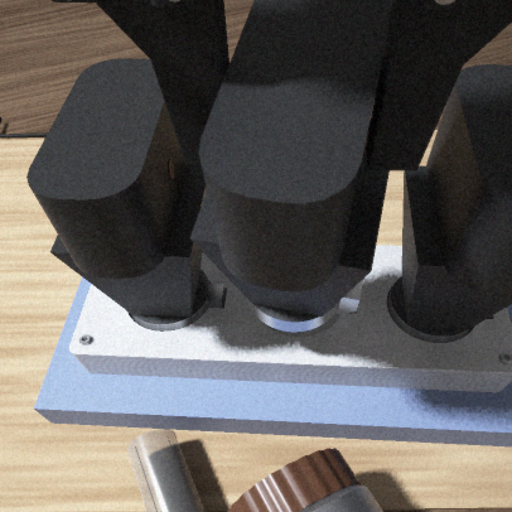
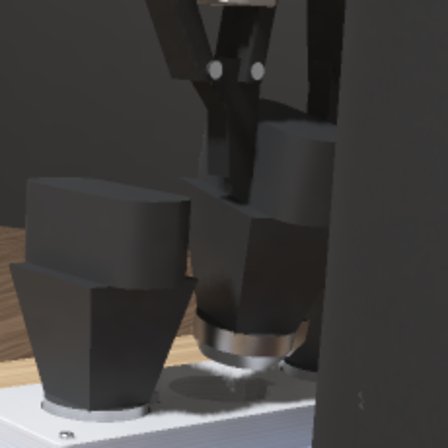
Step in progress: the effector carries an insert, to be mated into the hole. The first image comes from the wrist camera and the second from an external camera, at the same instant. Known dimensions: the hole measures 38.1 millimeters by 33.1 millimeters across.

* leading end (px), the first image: (293, 297)
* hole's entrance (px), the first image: (298, 300)
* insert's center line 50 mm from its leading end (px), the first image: (299, 176)
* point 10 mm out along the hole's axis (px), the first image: (300, 282)
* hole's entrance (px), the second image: (220, 388)
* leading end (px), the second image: (238, 354)
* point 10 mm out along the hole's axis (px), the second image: (222, 357)
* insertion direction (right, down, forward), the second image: [-0.04, 0.95, 0.31]
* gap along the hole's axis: 13.4 mm
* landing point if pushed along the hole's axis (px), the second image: (235, 396)
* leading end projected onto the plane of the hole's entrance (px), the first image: (292, 321)
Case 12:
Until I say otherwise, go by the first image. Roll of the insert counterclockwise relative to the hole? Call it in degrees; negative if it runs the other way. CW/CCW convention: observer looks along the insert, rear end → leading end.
-9.7
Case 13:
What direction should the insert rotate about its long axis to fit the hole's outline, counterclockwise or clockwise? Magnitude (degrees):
counterclockwise, 9.7°
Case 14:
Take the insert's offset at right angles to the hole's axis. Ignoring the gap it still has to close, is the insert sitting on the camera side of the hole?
Yes
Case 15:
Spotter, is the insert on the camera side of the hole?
Yes
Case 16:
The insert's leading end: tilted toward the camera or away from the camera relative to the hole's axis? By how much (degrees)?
away, 8.9°
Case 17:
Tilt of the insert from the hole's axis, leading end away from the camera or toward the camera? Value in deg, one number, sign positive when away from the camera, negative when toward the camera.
8.9
